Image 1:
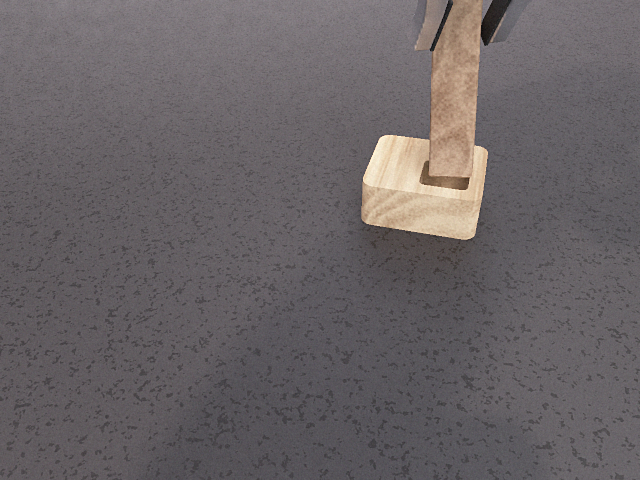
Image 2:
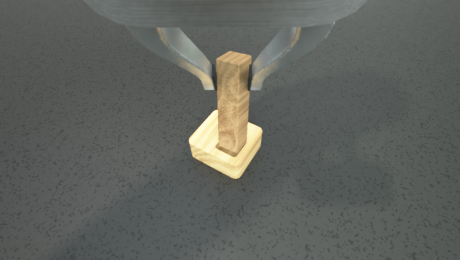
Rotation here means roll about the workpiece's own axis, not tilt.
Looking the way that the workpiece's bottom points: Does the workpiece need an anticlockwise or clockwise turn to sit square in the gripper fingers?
anticlockwise
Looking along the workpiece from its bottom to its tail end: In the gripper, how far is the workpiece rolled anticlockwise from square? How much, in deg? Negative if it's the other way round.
29
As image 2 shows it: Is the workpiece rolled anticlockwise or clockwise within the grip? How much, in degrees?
clockwise, 29°
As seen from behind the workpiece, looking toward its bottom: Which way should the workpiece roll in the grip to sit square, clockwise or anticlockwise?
anticlockwise
